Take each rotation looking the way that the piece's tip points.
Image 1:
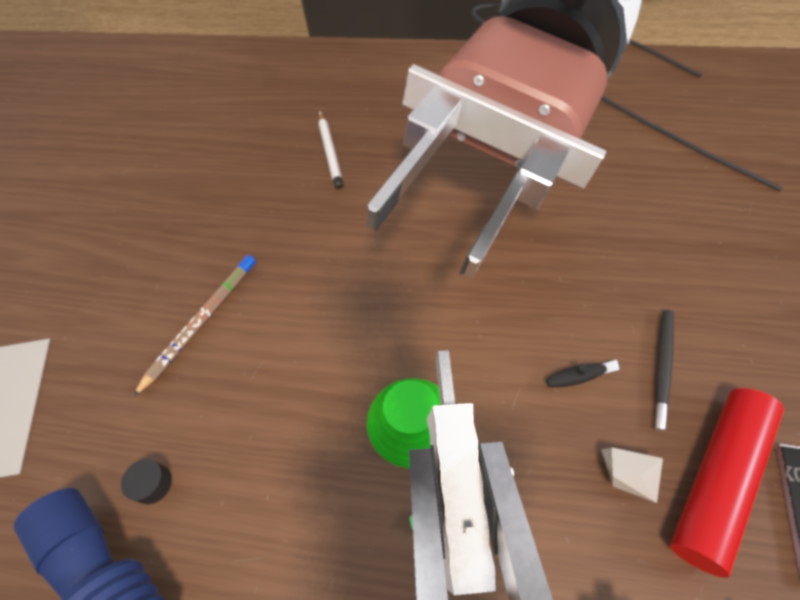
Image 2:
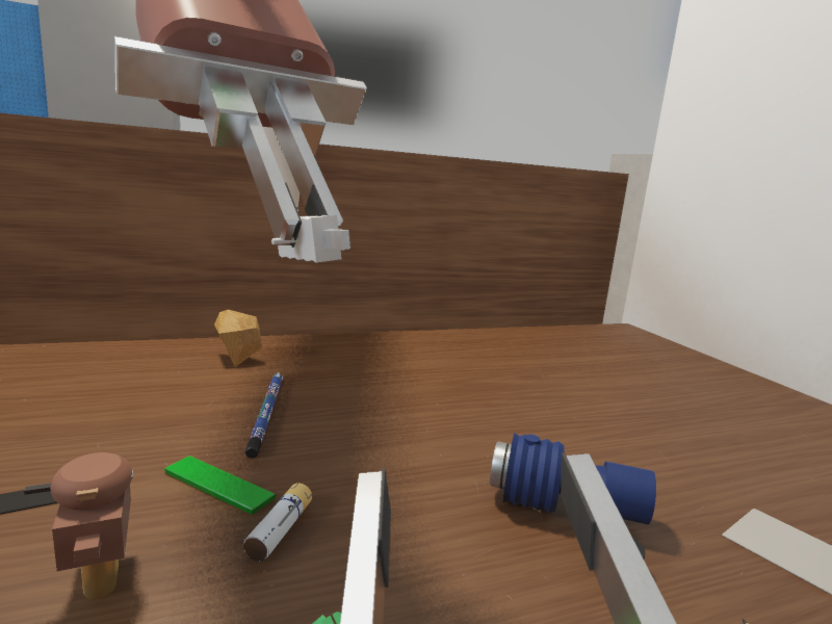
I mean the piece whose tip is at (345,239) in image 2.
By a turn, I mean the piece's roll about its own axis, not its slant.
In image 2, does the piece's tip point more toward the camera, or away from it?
Toward
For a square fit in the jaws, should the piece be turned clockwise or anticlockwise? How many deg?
6° anticlockwise
